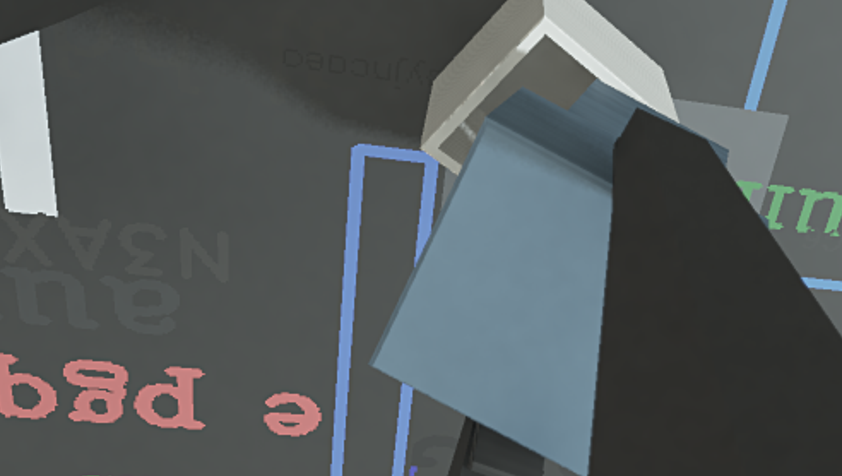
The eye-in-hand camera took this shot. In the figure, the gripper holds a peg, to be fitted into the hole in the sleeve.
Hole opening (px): (552, 141)
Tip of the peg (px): (629, 176)
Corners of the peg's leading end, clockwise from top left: (596, 78), (728, 149), (659, 270), (533, 202)
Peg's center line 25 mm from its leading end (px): (612, 210)
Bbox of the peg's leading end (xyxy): [533, 78, 728, 270]
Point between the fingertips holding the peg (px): (580, 273)
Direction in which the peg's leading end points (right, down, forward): [0.12, -0.30, 0.95]
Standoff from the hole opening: 7 mm
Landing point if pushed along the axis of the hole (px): (626, 162)

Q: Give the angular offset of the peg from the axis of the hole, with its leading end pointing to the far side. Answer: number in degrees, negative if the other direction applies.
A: 14

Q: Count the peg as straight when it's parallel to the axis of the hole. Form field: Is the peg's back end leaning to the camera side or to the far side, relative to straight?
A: The back end leans 14° to the camera side.

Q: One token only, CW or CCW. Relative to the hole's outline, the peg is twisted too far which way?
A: CCW

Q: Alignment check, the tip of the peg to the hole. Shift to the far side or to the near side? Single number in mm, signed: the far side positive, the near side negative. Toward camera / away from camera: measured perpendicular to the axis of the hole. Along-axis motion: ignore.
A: -9

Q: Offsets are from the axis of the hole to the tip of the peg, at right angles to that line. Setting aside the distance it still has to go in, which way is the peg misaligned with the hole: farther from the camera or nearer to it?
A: Farther
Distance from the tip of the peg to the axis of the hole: 19 mm
